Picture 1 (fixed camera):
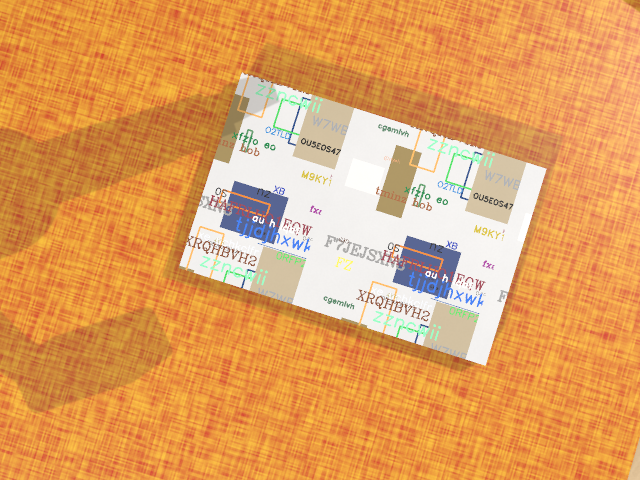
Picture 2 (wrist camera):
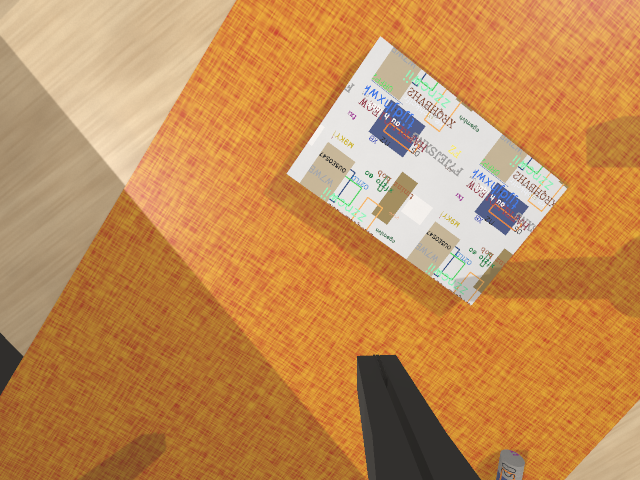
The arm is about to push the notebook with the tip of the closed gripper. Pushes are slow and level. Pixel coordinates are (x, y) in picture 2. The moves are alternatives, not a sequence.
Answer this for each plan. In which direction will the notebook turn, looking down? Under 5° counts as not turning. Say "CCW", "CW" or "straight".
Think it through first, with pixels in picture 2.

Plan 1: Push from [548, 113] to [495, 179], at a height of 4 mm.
Center of mass: [425, 180]
Looking along the push, its line passes 38 mm left of the center of mass.
Pushing on the left turns it clockwise.
Answer: CW

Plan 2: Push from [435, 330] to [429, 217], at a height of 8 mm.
Center of mass: [425, 180]
The line of the push goes through the center of mass.
The fingertip meets that side 42° from head-on, so it slides along it, and the force ends up right of the center of mass.
That turns it counterclockwise.
Answer: CCW

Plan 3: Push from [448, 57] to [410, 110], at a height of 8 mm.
Center of mass: [425, 180]
Looking along the push, its line passes 34 mm right of the center of mass.
Pushing on the right turns it counterclockwise.
Answer: CCW

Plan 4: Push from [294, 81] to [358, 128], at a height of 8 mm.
Center of mass: [425, 180]
The line of the push goes through the center of mass.
That leaves almost no lever to turn it.
Answer: straight

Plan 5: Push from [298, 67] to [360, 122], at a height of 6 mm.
Center of mass: [425, 180]
The line of the push goes through the center of mass.
That leaves almost no lever to turn it.
Answer: straight
